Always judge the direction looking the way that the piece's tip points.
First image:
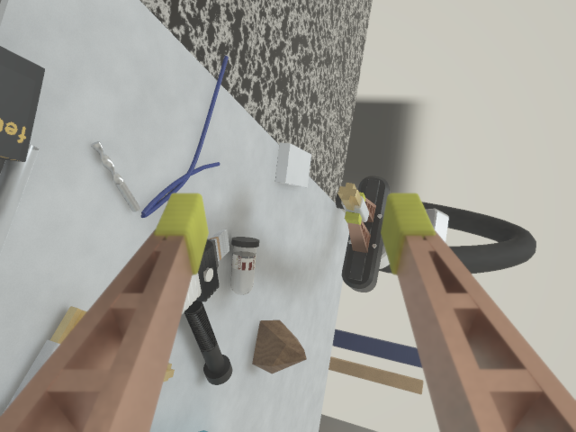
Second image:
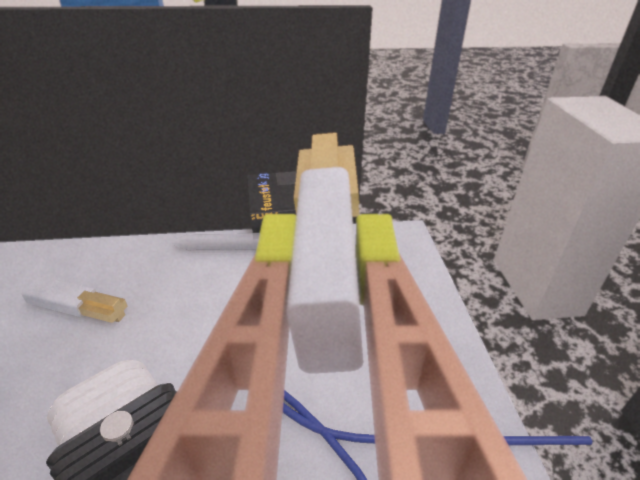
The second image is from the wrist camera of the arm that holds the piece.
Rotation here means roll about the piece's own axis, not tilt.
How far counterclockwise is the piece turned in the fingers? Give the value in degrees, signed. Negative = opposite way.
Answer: 6
